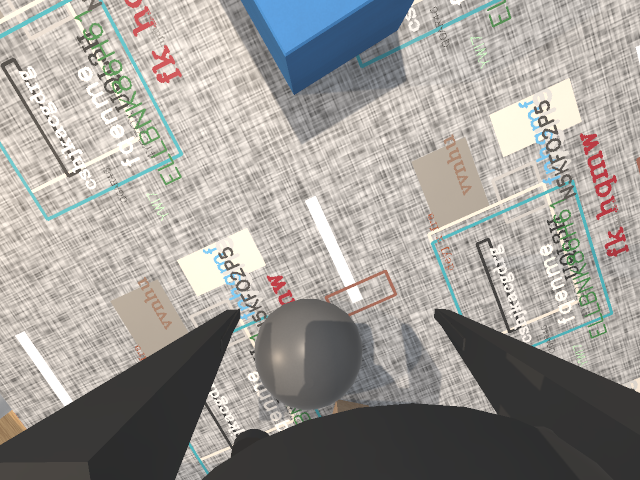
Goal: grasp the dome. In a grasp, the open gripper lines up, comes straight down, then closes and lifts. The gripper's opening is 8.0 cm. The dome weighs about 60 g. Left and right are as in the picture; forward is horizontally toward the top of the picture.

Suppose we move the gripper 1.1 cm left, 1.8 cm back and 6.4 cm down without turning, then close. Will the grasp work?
No

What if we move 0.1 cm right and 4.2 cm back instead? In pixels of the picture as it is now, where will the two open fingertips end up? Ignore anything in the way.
[247, 404] and [430, 403]

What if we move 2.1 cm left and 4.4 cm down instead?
[220, 280] and [366, 280]

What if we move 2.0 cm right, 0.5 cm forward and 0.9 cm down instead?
[289, 294] and [471, 294]

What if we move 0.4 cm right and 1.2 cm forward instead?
[249, 284] and [446, 284]

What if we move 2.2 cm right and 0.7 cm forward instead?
[294, 296] and [488, 296]

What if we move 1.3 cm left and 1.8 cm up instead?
[191, 334] and [416, 333]

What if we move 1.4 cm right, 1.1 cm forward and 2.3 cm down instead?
[279, 271] and [445, 271]

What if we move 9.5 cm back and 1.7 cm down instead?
[256, 471] and [409, 469]
